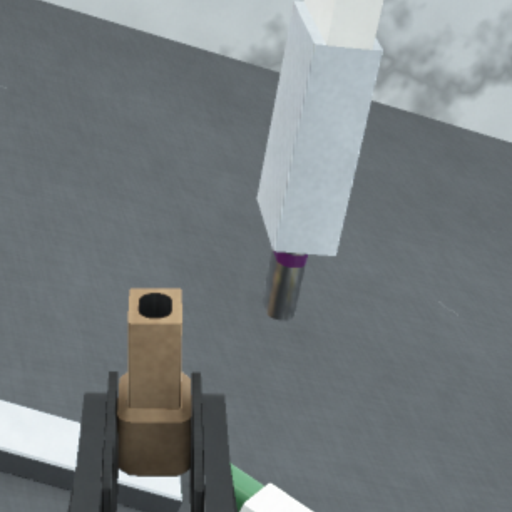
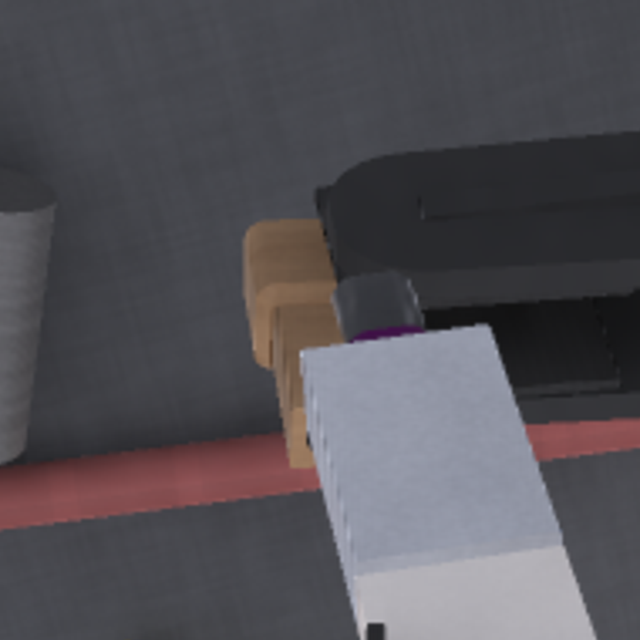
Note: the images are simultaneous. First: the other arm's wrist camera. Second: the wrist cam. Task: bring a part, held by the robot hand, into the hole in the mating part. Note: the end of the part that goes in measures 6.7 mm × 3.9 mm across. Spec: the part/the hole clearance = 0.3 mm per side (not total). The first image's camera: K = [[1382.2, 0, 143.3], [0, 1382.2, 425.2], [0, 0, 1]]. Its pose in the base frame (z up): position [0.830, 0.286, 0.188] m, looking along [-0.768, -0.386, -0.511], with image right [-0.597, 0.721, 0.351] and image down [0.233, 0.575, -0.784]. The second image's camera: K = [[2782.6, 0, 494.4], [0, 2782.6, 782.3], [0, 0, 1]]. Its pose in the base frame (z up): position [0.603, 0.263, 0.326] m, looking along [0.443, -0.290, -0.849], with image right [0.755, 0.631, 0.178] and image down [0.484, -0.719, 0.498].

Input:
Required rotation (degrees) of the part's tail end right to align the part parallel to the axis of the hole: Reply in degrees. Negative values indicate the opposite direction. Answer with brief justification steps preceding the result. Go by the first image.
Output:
Tip at (278, 307)
30 mm back along its center line: (323, 90)
If it were straight, that would be at (291, 85)
The difference has a component of 31.5 px right
At about 8.42 px/mm, that's 31.5 / 8.42 = 3.7 mm
Its tail end leans asin(3.7 / 30) = 7° that way, so its tip points left
So: -7
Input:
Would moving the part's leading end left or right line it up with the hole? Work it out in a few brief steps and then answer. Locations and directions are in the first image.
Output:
Tip at (278, 307), hole at (155, 305)
Gap along the axis ≈ 0.4 mm
Pushed straight in, it lands at (278, 310)
Its miss has a component of 122.8 px right
Scale that way ≈ 7.59 px/mm
Offset = 122.8 / 7.59 = 16.2 mm
So: left
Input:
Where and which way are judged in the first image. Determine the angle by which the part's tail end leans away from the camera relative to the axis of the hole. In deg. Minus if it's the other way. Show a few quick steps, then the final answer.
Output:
Tip at (278, 307)
30 mm back along its center line: (323, 90)
If it were straight, that would be at (291, 85)
The difference has a component of 1.8 px closer to the camera
At about 2.87 px/mm, that's 1.8 / 2.87 = 0.6 mm
Its tail end leans asin(0.6 / 30) = 1° that way, so its tip points farther from the camera
So: -1
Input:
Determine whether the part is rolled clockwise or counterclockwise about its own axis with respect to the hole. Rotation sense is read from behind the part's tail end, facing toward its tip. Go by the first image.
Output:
counterclockwise
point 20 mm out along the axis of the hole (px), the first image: (156, 163)
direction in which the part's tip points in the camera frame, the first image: [-0.12, 0.82, 0.56]
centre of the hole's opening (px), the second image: (348, 435)
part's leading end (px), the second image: (371, 293)
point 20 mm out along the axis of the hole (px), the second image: (380, 605)
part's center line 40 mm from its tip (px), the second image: (466, 607)
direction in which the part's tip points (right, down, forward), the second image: [-0.20, -0.68, 0.70]
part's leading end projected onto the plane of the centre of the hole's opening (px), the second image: (371, 289)
